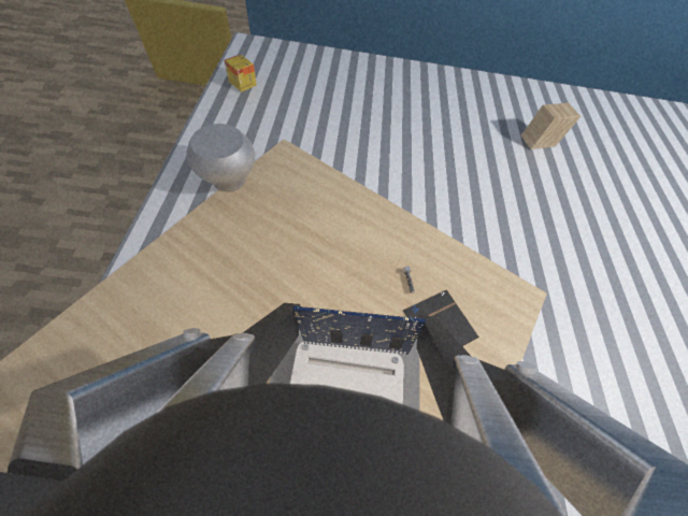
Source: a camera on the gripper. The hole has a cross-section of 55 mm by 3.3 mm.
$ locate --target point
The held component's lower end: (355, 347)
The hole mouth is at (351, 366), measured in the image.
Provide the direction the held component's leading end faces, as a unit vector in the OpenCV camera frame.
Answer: [0.01, 0.57, 0.82]
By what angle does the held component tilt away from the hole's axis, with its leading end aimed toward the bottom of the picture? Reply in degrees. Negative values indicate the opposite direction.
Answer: +4.9
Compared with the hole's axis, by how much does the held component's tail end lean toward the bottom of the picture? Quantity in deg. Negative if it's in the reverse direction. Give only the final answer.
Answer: -4.9
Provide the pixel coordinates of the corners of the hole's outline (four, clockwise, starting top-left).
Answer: (308, 357), (394, 369), (394, 375), (307, 362)
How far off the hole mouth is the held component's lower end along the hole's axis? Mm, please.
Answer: Unclear from nearly end-on: probably 33 to 54 mm. A side view would help.
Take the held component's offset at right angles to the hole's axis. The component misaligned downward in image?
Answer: No
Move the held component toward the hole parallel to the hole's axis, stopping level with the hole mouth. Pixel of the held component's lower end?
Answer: (347, 363)
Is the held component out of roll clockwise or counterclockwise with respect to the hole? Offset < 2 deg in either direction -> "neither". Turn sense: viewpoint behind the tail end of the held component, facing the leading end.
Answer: neither
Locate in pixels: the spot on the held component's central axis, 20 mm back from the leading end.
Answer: (356, 333)
